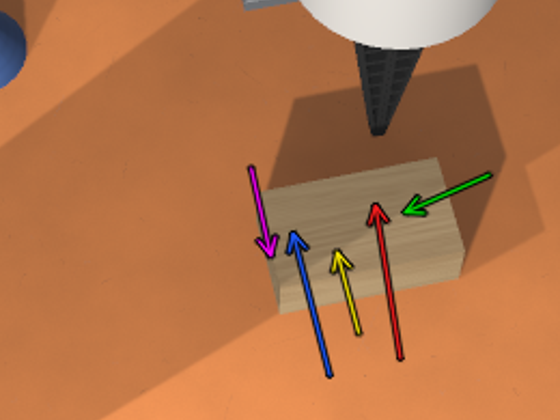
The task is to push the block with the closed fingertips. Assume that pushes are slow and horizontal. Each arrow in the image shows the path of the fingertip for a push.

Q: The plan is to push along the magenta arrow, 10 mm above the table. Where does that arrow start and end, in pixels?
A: From (251, 167) to (270, 255)

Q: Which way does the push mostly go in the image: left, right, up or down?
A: down

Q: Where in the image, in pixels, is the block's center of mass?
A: (358, 235)

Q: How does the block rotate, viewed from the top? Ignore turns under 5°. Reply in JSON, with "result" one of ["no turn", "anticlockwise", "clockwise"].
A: {"result": "anticlockwise"}
